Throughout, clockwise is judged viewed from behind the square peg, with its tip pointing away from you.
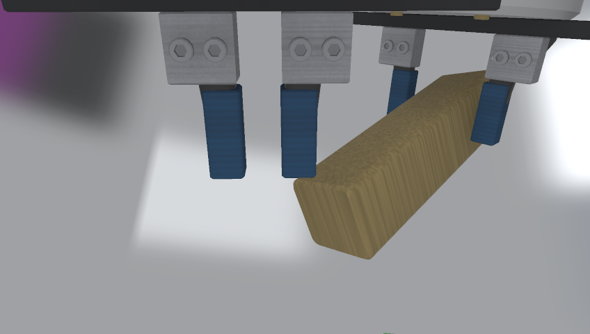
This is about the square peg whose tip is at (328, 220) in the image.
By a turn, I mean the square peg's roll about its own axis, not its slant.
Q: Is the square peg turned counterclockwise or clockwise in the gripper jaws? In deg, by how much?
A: Clockwise, 15°
